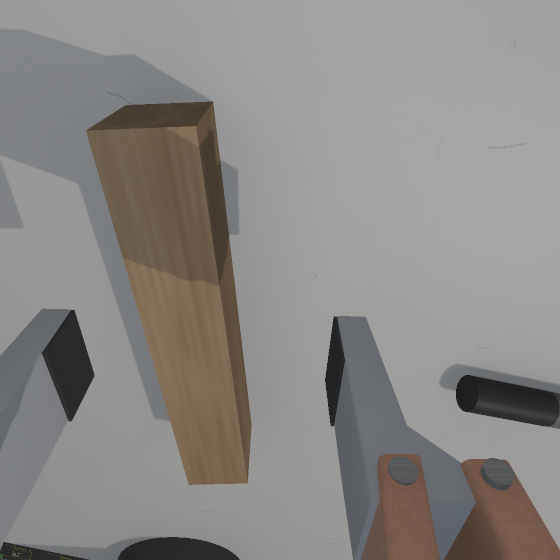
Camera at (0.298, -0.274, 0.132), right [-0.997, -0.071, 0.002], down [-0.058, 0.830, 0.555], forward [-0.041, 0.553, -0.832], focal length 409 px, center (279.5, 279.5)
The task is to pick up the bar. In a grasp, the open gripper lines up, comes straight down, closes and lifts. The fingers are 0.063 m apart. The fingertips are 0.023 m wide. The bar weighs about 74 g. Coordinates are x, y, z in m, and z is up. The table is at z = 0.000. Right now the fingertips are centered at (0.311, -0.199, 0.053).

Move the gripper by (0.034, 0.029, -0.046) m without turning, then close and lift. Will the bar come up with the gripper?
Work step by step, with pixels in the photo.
Open fingertips: (56, 312) and (219, 316)
Their height above the table: 0.007 m
Way in: a finger hits the bar at (210, 334).
Answer: No.

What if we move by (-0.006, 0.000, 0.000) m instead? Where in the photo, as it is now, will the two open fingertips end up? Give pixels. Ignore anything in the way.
(107, 344) and (350, 350)

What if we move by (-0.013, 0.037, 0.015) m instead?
(136, 483) and (361, 486)

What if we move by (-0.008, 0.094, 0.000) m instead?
(152, 526) and (315, 528)

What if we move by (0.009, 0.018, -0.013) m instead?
(82, 357) and (286, 362)

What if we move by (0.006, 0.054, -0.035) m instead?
(130, 383) and (286, 386)

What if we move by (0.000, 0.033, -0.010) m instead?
(116, 398) and (312, 402)

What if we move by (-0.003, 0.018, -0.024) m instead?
(132, 333) and (321, 338)
